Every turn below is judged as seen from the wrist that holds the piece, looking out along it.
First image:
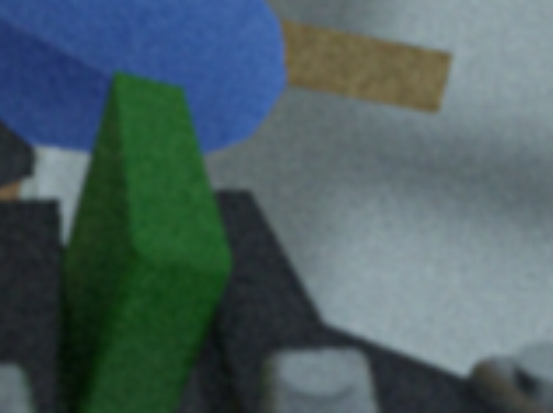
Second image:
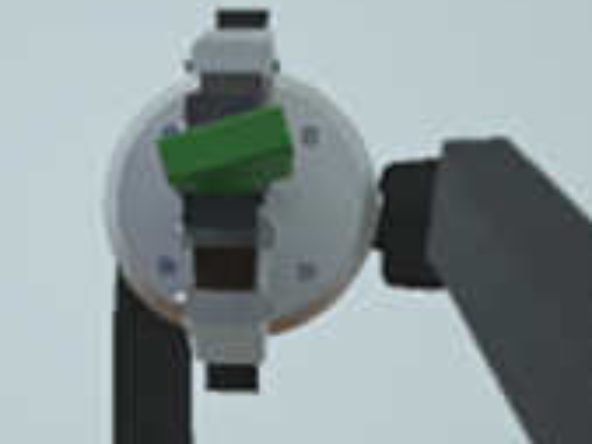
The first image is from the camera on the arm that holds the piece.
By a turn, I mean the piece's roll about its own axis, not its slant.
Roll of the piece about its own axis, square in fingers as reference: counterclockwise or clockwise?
clockwise
